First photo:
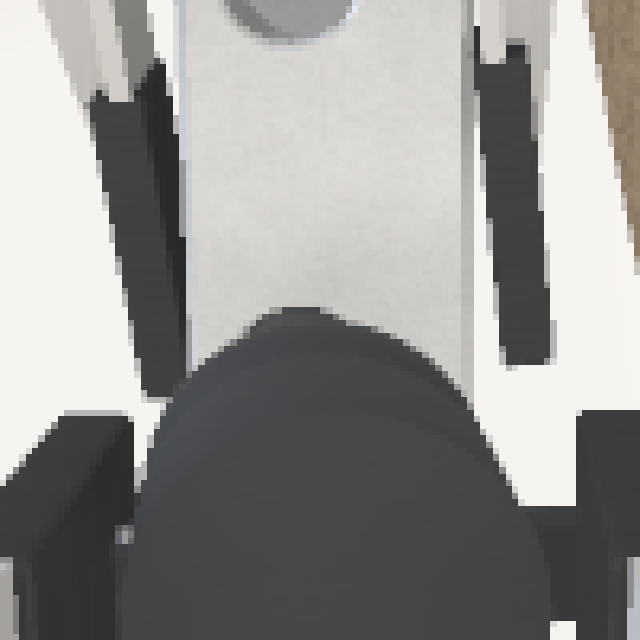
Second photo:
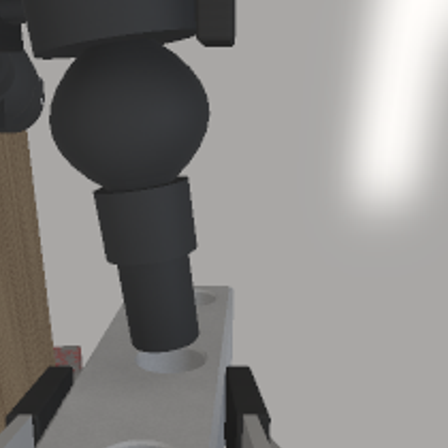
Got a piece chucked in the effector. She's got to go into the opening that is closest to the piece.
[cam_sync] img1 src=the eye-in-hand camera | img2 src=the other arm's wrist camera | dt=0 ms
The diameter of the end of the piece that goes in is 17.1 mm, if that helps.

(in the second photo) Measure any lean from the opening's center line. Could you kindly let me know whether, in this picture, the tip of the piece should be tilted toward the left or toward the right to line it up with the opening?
The tip should be tilted toward the left.

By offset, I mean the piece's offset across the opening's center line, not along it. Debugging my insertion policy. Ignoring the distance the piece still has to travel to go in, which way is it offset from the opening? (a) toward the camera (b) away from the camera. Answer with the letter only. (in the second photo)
a

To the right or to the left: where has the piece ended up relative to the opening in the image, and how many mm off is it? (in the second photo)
To the left, 1 mm

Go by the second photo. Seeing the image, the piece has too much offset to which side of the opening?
The left

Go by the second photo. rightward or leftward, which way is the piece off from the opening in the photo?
leftward
